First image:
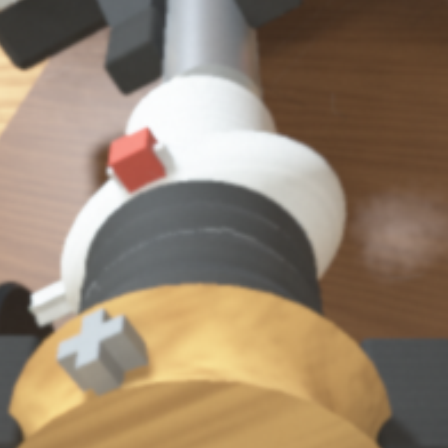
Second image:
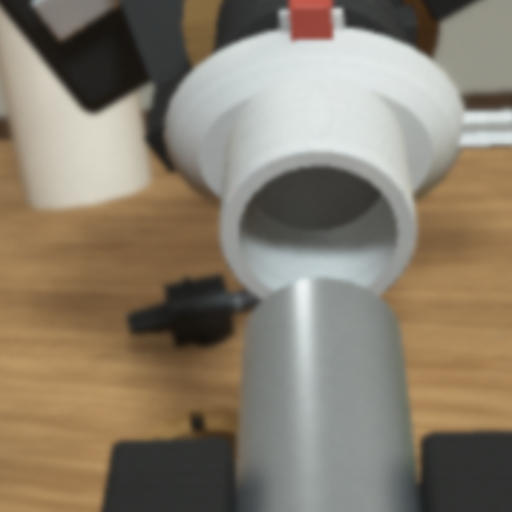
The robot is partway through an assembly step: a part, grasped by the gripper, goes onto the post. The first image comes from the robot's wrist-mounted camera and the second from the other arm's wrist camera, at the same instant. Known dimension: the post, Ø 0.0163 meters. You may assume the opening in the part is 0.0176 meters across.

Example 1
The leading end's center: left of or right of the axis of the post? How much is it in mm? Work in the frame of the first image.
Left, 2 mm
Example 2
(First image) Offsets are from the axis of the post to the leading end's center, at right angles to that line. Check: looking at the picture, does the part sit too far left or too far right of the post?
Too far left
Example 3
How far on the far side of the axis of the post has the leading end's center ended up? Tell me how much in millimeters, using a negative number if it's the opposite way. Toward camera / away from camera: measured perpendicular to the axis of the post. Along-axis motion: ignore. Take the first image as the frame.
-3
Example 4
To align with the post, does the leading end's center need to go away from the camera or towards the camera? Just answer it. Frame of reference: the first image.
Away
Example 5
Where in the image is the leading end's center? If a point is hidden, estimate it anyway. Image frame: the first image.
(201, 142)
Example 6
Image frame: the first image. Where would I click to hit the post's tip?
(211, 116)
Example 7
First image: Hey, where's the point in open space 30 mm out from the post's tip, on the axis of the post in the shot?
(212, 224)
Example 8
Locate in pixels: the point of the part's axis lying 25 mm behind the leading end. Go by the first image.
(200, 243)
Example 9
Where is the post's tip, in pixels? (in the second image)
(322, 332)
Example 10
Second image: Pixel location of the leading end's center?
(317, 235)
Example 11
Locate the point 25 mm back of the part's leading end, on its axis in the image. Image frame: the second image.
(314, 130)
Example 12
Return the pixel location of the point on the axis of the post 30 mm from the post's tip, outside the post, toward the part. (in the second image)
(317, 187)
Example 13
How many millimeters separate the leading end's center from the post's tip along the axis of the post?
13 mm
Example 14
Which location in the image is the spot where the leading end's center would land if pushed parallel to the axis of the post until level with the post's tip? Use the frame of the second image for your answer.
(320, 305)
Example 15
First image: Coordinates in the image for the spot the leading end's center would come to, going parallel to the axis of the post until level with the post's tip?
(201, 99)
